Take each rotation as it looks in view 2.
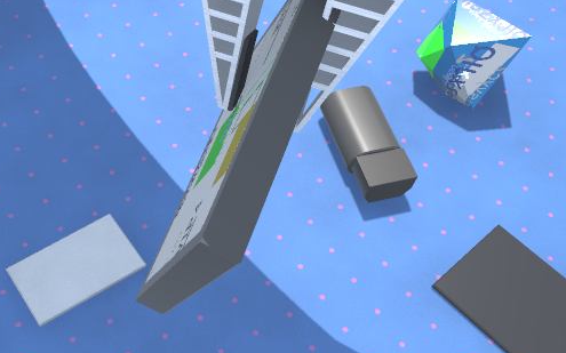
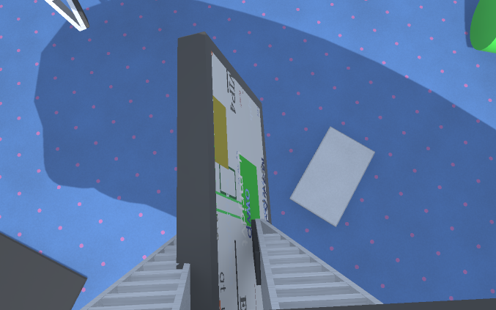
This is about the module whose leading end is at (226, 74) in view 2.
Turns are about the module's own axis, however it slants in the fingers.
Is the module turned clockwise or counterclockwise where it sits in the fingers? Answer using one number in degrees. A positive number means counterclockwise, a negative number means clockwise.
19
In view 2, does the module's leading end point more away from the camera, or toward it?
away
